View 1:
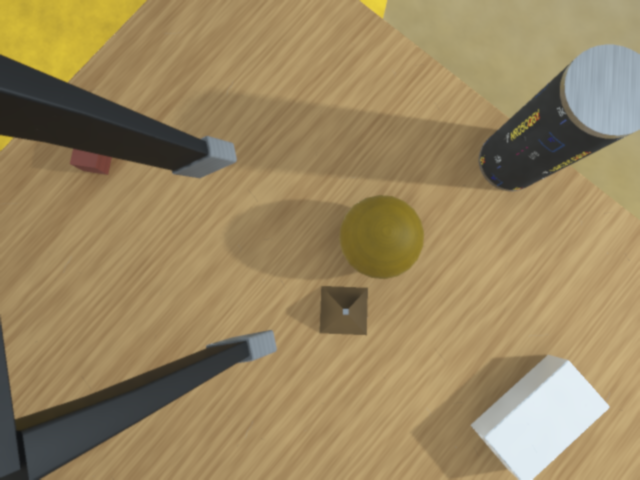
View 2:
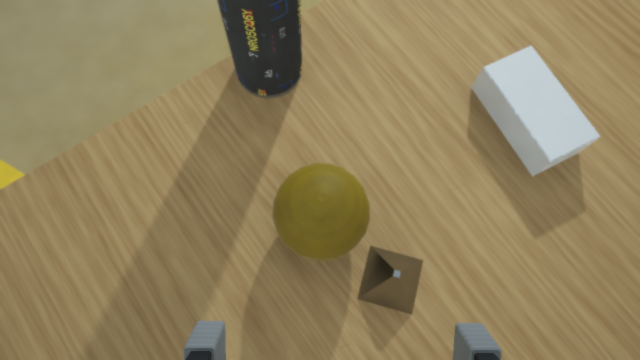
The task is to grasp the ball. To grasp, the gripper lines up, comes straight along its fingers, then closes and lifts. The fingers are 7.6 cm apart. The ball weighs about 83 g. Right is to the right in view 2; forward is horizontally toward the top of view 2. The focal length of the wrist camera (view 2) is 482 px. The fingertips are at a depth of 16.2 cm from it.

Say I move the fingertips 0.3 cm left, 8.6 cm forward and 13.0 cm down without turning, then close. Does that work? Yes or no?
Yes

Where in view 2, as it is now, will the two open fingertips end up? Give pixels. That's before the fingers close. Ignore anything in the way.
(262, 212) and (379, 214)

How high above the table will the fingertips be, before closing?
3.8 cm
